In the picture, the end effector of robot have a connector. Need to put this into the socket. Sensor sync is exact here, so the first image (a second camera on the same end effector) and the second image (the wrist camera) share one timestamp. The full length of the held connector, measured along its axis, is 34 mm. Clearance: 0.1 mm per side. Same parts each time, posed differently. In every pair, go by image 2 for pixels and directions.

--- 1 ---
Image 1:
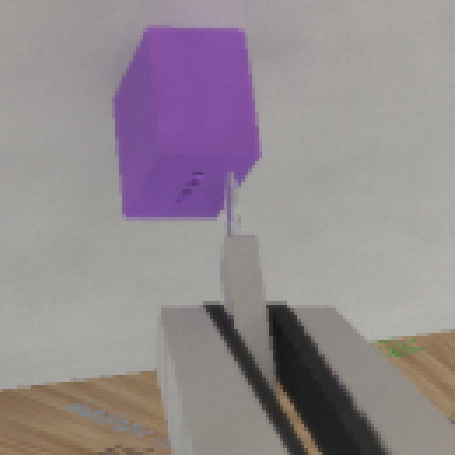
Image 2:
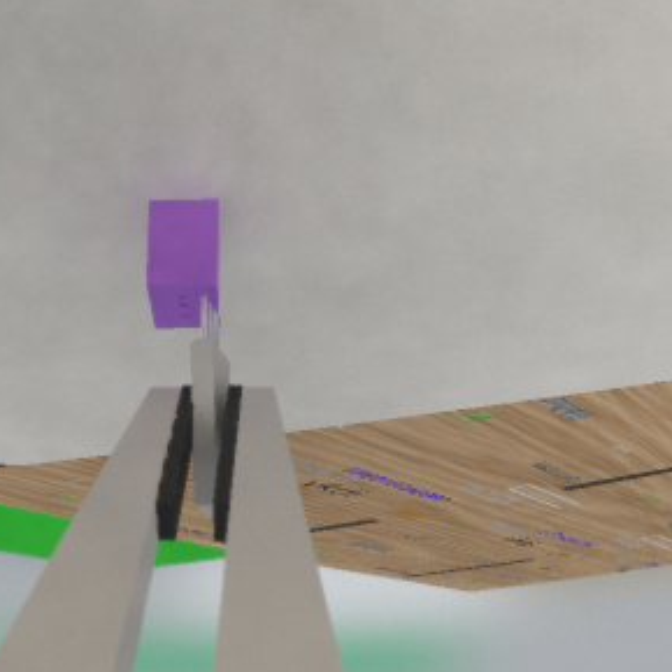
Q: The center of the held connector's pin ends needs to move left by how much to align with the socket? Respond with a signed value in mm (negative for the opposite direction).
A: 4

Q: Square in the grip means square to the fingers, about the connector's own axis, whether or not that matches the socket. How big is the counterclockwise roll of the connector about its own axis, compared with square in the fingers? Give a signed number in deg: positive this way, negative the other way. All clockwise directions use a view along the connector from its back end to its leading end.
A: 11

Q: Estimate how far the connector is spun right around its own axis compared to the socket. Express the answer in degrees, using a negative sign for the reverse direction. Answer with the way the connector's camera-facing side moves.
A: -13

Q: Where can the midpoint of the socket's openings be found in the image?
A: [184, 307]

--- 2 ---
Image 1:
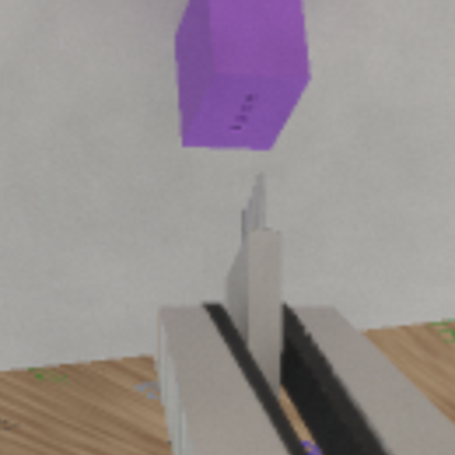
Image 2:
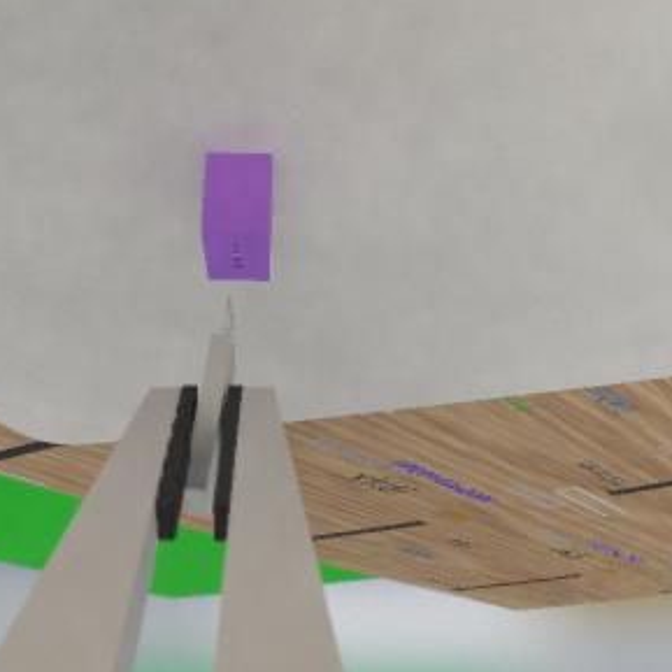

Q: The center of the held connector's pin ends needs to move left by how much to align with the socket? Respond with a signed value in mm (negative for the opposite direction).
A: 0

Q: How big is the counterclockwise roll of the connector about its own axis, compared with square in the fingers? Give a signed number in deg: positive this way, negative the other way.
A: -1

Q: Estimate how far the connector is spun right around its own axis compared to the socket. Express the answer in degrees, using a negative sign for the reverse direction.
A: 0

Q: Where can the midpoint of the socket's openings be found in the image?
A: [236, 256]

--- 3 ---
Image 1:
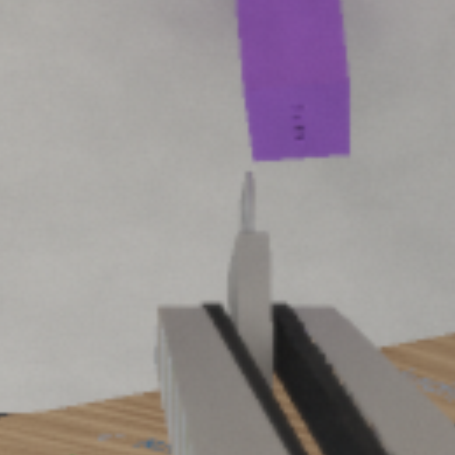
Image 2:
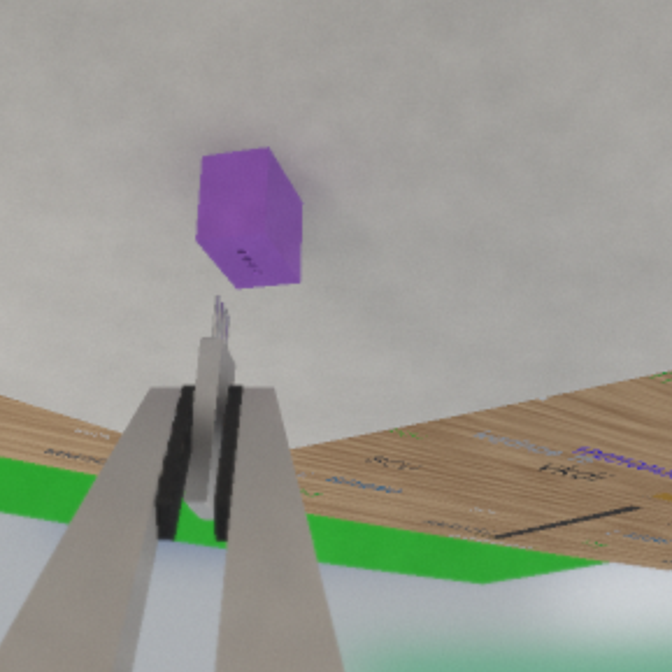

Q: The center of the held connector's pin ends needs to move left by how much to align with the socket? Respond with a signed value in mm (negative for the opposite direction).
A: -4

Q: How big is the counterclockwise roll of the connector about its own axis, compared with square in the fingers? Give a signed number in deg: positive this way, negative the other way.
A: 8

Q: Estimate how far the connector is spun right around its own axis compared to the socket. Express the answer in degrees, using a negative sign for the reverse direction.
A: 9

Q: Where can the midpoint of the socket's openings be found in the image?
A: [249, 262]

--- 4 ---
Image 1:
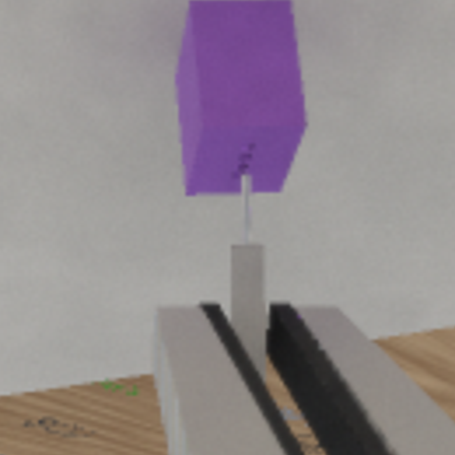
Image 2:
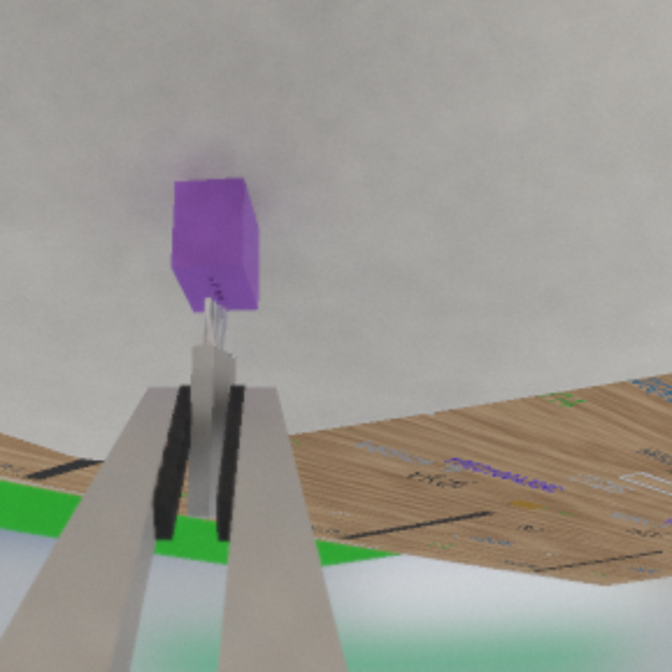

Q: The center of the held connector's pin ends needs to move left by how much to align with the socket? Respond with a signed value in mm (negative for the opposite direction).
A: 0

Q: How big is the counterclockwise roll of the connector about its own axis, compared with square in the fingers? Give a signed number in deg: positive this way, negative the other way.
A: 15

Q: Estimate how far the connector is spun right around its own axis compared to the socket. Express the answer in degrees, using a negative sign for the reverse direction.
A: -9

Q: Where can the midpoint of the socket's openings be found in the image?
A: [216, 289]
